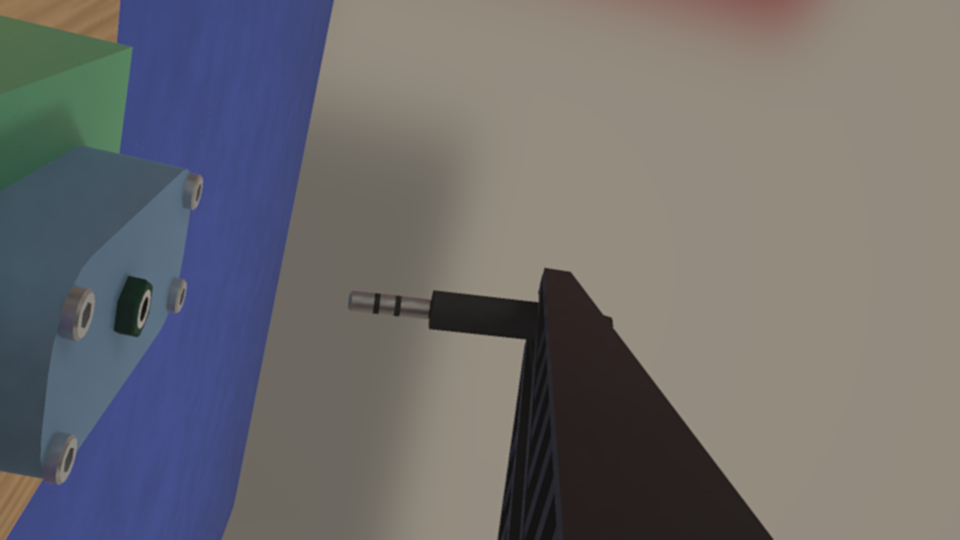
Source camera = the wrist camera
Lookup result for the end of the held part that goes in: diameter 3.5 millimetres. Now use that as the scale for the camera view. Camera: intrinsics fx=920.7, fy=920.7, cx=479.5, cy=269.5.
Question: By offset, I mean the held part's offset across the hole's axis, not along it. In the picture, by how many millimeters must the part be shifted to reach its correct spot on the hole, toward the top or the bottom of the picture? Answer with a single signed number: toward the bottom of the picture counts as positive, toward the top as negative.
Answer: +8.1 mm
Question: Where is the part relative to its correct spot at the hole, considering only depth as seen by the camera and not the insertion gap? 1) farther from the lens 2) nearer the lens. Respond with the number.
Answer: 1
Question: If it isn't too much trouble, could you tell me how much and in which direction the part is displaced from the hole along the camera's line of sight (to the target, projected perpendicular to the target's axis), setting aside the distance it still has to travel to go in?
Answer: 4.1 mm away from the camera
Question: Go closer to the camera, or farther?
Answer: Closer.
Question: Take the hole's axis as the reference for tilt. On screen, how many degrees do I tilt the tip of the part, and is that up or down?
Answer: 6°, up
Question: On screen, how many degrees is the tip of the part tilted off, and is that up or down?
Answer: 6°, down
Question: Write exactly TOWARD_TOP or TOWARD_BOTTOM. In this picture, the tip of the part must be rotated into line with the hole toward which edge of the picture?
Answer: TOWARD_TOP
